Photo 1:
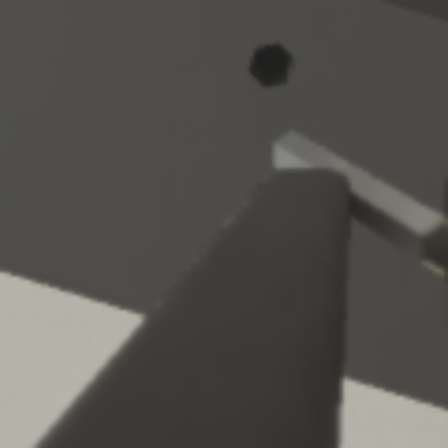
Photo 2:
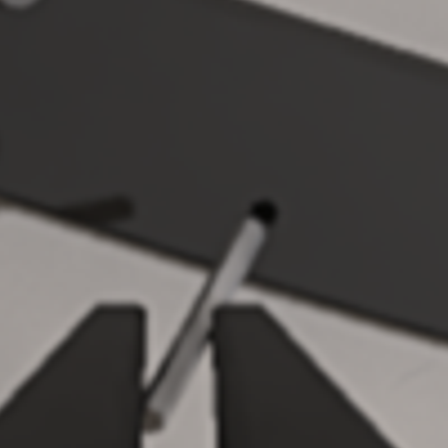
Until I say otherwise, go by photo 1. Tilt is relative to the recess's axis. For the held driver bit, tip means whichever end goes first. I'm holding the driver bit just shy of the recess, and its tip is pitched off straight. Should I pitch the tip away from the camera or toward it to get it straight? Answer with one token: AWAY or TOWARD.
TOWARD
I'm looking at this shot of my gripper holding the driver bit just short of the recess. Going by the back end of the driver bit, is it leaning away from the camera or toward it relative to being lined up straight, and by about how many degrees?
Toward the camera, 11°
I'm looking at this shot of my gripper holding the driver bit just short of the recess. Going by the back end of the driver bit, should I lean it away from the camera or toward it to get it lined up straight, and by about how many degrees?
Away from the camera, 11°
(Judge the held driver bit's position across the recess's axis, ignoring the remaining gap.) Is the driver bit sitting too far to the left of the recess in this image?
No
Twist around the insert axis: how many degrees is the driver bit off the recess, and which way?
18°, counterclockwise
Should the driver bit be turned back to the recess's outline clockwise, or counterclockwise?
clockwise
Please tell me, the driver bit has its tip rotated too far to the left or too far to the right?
Too far to the left.
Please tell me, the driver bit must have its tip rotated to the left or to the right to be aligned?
To the right.
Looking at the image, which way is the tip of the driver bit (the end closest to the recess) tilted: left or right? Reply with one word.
left
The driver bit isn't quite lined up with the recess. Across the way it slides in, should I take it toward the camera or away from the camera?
toward
